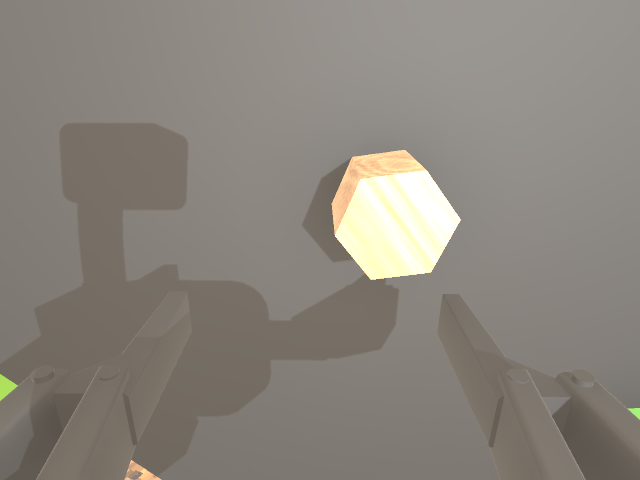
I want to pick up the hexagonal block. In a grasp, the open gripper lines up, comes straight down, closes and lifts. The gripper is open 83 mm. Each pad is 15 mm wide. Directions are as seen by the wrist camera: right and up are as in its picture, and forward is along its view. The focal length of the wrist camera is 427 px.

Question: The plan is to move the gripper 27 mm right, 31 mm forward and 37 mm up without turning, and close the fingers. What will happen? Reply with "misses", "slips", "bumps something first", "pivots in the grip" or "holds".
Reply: holds

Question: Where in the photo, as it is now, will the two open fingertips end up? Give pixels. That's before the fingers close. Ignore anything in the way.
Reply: (279, 207) and (484, 209)

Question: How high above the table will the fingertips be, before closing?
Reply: 8 mm

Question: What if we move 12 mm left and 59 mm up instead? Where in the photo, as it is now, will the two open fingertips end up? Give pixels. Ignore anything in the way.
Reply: (152, 132) and (403, 135)

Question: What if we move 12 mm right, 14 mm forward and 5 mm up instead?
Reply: (233, 292) and (461, 295)

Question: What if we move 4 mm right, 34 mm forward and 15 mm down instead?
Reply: (223, 333) and (425, 335)

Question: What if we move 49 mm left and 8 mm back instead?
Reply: (23, 316) and (289, 319)
